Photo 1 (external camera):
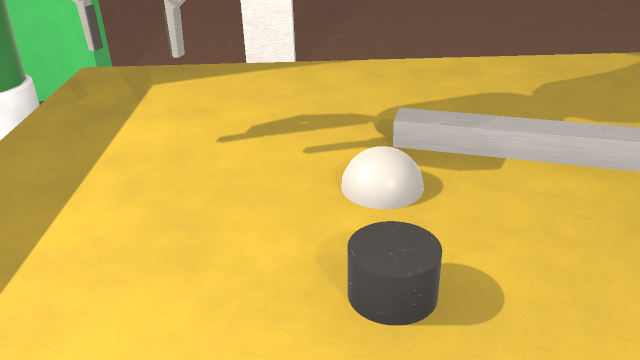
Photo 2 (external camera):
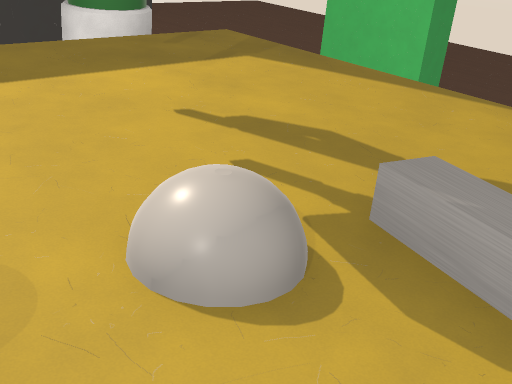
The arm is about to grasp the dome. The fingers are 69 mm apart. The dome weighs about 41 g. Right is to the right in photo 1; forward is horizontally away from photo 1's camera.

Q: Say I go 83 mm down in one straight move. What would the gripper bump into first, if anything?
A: Nothing
